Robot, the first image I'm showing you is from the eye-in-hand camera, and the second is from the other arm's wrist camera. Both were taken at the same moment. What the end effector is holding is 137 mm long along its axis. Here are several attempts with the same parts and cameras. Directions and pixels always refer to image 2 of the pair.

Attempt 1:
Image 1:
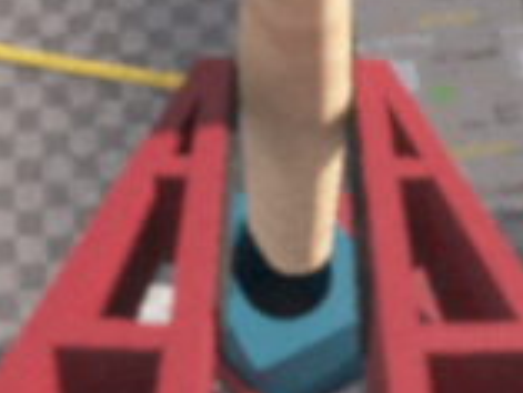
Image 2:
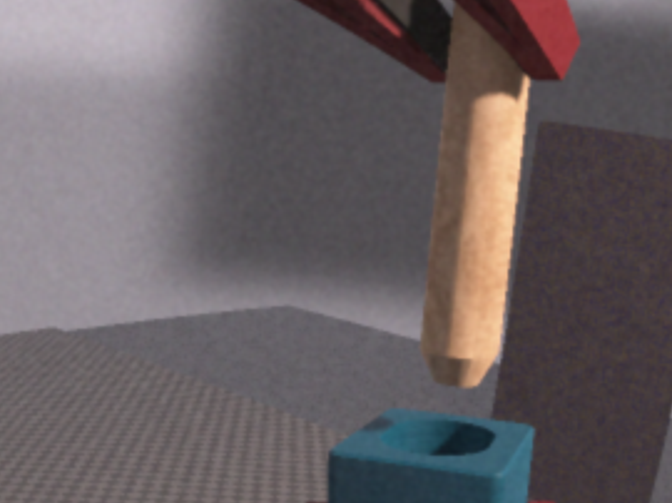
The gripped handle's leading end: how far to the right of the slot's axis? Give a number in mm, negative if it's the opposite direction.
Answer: 1.7
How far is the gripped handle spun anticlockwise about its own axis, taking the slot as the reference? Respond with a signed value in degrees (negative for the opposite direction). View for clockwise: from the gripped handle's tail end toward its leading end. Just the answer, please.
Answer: 1
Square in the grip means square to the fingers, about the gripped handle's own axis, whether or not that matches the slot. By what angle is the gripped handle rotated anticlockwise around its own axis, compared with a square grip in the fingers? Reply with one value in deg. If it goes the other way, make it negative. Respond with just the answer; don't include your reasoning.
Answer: 30
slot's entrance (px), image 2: [439, 436]

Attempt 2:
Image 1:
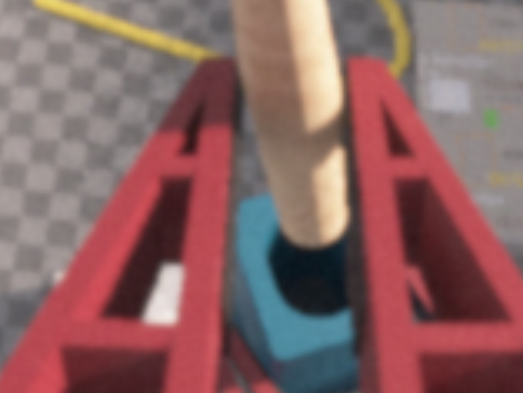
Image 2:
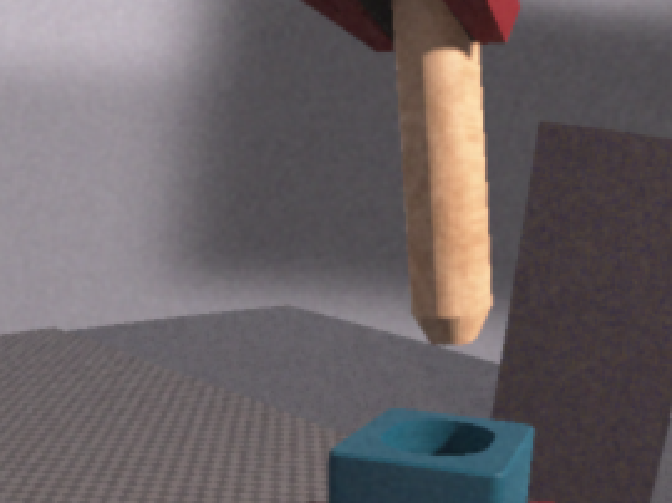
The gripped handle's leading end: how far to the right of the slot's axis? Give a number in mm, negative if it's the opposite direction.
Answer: 1.0
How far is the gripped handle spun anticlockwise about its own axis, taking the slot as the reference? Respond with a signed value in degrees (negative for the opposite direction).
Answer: -3
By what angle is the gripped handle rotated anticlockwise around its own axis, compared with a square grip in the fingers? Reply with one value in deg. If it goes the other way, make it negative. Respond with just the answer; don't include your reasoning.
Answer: 17
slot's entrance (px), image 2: [439, 436]

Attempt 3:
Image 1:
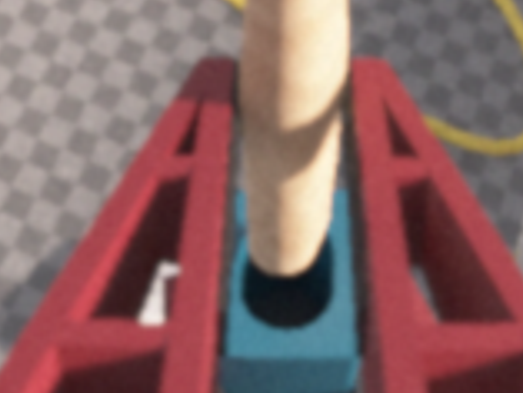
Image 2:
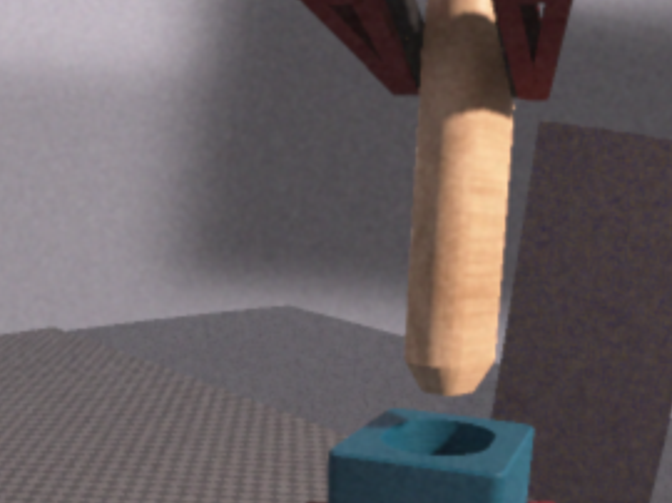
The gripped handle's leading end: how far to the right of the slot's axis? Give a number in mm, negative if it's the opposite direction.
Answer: 0.7
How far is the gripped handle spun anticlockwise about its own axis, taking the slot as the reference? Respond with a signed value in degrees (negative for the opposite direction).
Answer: -23
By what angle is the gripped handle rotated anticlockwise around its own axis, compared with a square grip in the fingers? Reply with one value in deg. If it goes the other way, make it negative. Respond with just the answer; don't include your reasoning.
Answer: -23
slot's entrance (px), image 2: [439, 436]

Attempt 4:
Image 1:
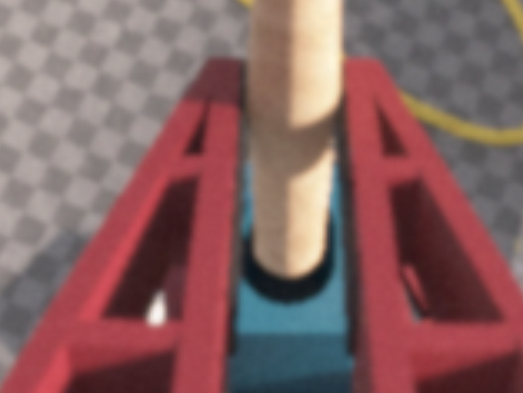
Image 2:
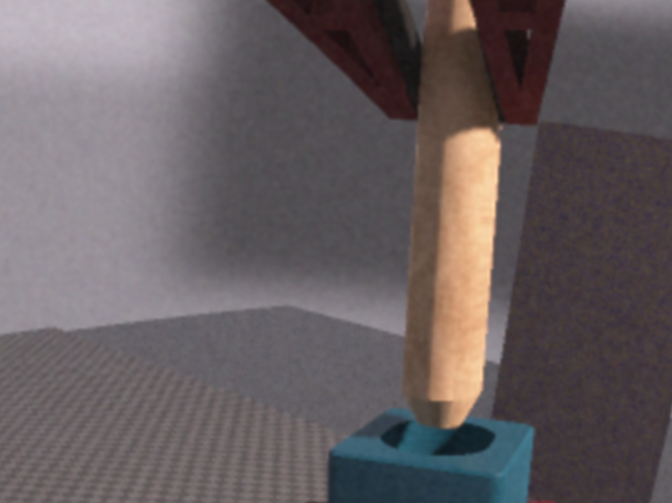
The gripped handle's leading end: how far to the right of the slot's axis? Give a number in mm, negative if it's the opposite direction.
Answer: 0.0
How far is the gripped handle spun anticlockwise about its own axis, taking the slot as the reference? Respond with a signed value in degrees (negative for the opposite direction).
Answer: 0
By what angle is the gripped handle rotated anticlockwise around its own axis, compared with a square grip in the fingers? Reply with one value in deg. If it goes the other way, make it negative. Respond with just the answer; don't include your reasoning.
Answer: 0
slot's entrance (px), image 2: [439, 436]

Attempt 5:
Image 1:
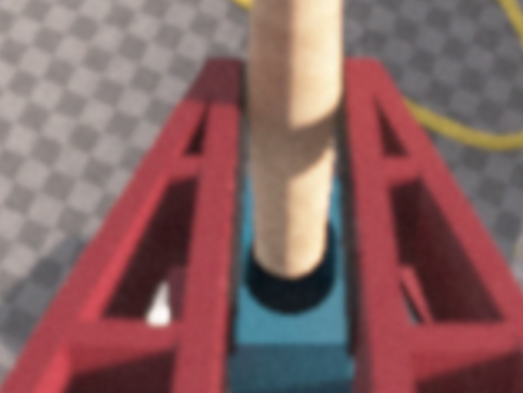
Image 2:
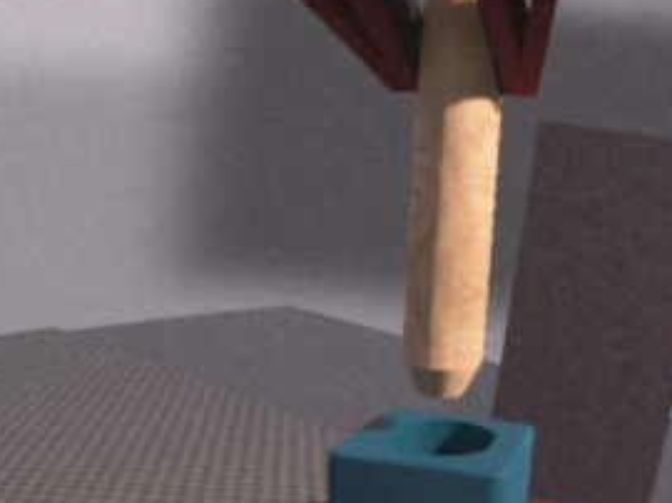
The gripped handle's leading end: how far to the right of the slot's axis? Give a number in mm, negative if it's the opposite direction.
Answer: -0.2
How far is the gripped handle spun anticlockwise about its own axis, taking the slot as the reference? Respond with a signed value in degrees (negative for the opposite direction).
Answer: 0
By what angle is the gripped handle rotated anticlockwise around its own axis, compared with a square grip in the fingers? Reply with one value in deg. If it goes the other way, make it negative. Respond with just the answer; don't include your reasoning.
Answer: 0
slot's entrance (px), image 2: [439, 436]
